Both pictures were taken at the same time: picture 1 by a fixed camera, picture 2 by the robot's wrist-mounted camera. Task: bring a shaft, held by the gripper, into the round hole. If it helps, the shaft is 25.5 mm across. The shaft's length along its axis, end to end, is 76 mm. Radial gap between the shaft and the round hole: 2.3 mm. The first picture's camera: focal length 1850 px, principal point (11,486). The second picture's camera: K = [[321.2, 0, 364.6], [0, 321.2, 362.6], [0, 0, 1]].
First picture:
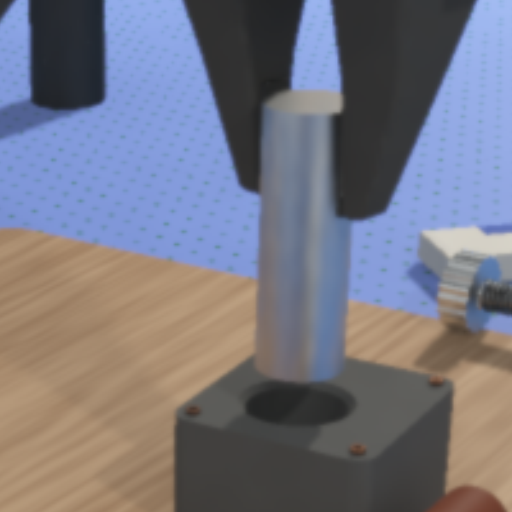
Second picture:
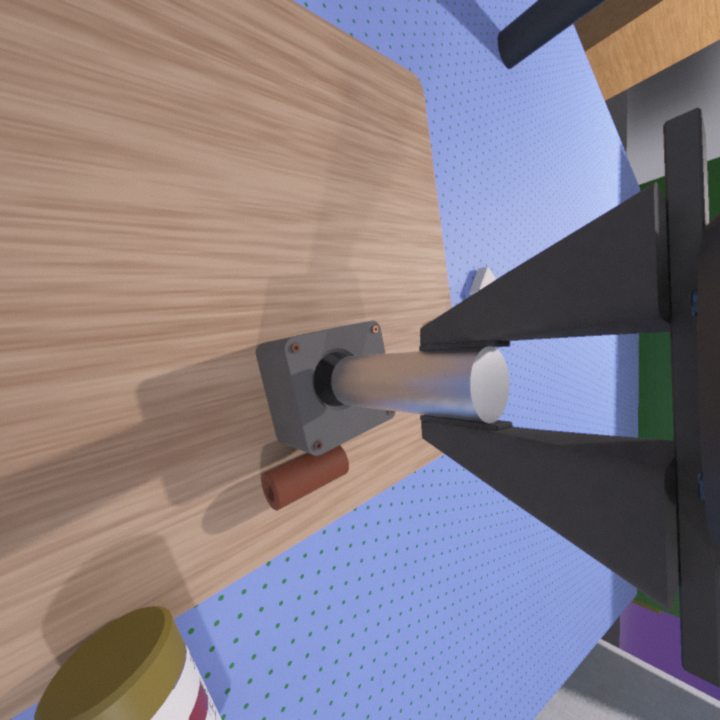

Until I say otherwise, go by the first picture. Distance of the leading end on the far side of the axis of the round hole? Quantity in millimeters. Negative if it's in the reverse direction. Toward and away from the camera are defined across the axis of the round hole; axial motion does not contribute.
-0.6
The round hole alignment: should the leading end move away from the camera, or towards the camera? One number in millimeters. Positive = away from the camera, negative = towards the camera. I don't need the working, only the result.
0.6
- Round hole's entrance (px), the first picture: (296,401)
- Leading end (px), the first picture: (299,364)
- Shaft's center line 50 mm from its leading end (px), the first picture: (306,195)
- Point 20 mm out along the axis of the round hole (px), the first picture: (299,337)
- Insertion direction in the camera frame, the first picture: [0.03, 0.89, 0.45]
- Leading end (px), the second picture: (351,380)
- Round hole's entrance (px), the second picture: (339,379)
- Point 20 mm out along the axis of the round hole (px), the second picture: (362,379)
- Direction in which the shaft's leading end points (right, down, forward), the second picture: [-0.64, 0.03, 0.76]
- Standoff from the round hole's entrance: 11.9 mm
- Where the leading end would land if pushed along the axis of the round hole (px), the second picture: (338,380)
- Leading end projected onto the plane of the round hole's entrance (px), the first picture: (297,402)
